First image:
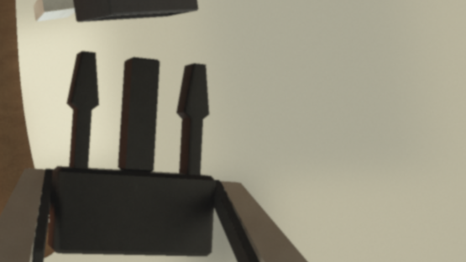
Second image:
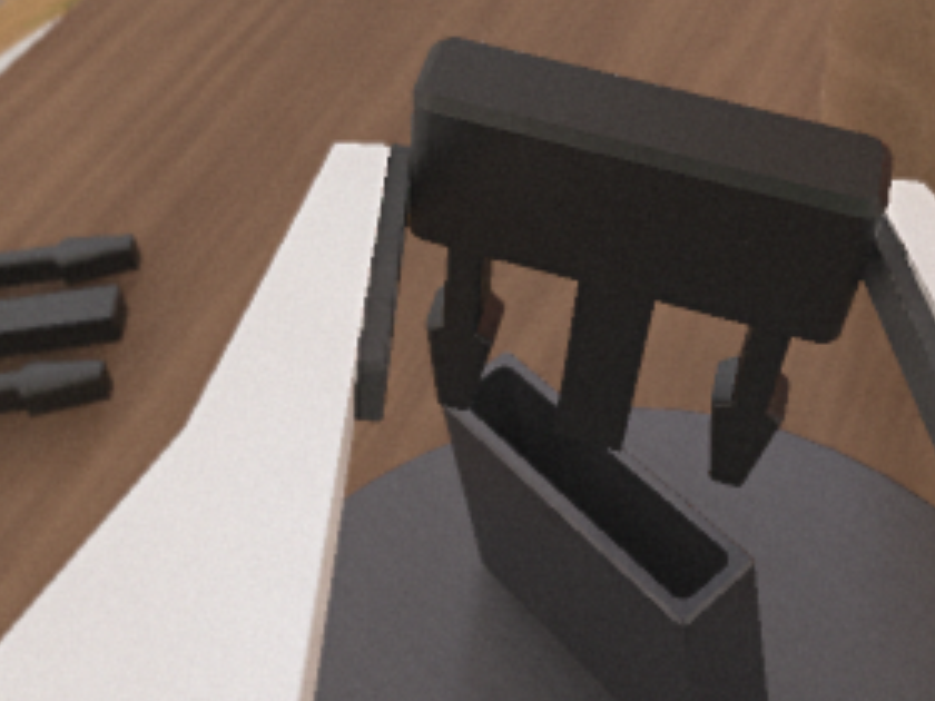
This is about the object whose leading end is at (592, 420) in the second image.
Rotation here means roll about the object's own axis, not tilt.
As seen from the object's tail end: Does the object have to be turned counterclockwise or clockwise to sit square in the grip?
Counterclockwise
